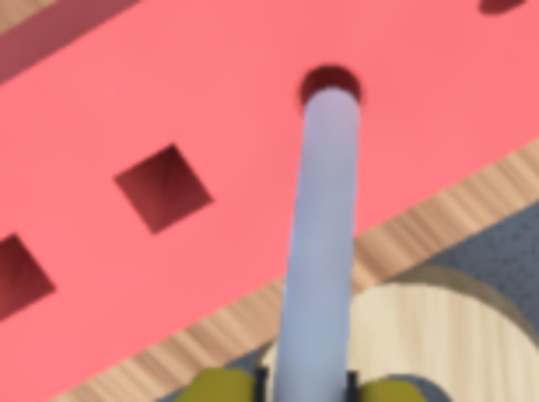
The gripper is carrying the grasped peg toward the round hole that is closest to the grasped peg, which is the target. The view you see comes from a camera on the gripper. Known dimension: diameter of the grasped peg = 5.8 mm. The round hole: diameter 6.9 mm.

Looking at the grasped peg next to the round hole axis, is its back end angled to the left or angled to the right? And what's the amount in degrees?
1° left

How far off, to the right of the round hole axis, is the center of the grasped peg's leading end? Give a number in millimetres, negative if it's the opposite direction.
0

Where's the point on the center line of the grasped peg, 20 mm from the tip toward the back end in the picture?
[325, 203]

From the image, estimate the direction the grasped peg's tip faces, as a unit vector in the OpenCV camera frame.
[0.11, -0.39, 0.91]

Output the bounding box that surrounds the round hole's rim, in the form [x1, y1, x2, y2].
[299, 66, 361, 124]

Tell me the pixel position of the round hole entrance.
[330, 95]

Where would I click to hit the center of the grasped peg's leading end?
[333, 111]

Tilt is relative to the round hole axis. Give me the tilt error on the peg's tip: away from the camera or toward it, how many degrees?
Toward the camera, 4°

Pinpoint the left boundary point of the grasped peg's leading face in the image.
[311, 110]

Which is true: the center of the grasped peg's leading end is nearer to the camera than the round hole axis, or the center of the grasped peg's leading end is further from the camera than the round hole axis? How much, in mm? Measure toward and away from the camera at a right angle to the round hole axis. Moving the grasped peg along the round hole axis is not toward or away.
0 mm

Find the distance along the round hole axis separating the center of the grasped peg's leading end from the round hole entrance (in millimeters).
6

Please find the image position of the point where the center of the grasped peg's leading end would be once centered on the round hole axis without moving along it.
[329, 115]
